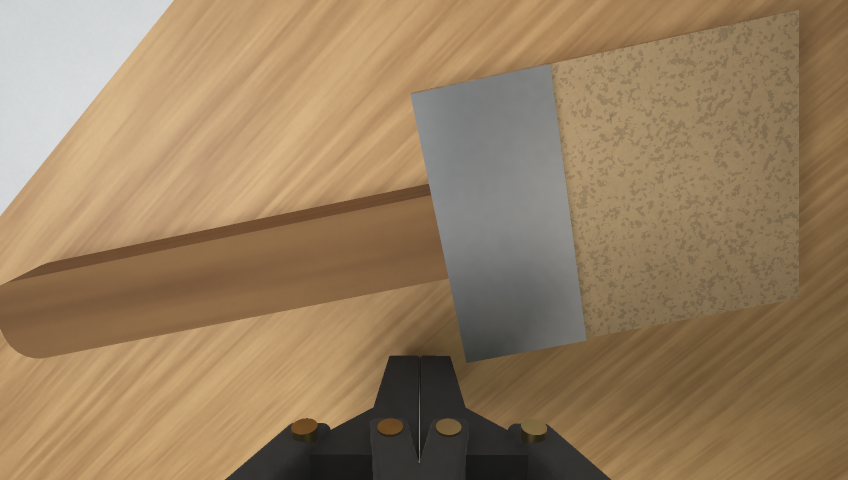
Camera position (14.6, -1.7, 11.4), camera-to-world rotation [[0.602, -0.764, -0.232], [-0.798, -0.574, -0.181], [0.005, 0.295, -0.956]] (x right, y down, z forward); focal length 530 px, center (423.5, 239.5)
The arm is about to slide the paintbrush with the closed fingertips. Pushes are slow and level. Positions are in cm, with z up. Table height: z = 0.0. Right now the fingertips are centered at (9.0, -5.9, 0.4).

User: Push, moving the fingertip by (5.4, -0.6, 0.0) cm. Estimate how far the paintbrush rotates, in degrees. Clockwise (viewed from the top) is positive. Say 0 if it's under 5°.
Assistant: -24
